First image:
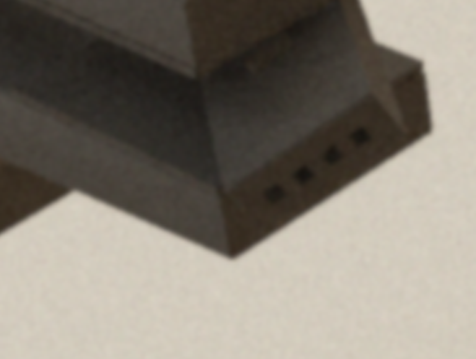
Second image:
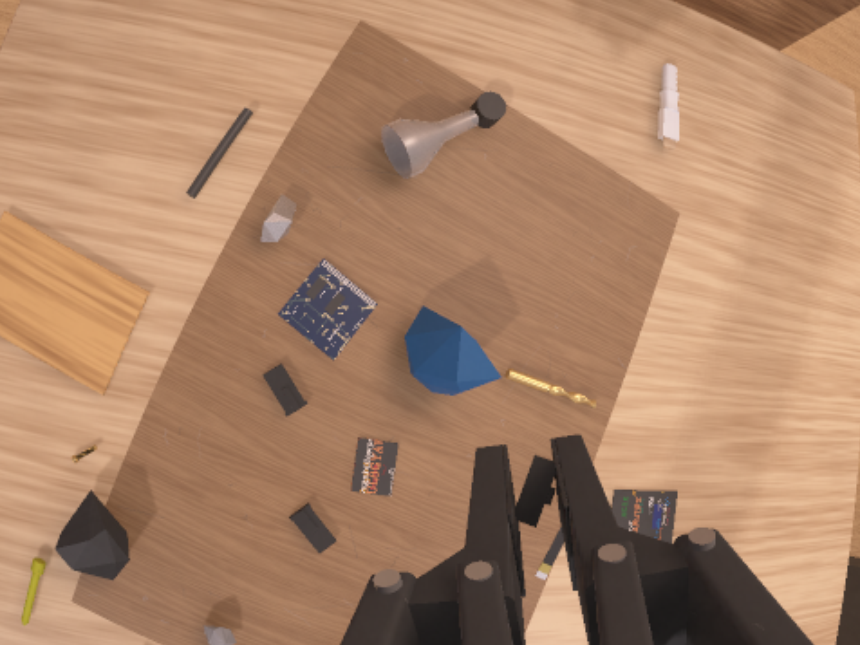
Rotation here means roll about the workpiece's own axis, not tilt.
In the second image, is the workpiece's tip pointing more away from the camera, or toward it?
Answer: Away
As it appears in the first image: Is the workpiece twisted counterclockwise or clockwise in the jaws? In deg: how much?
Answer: Counterclockwise, 27.3°
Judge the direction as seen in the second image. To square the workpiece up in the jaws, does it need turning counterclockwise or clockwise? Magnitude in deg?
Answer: Counterclockwise, 27.3°
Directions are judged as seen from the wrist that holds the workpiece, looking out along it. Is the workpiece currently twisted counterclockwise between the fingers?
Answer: No
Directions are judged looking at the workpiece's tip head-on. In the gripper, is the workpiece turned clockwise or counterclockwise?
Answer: Counterclockwise
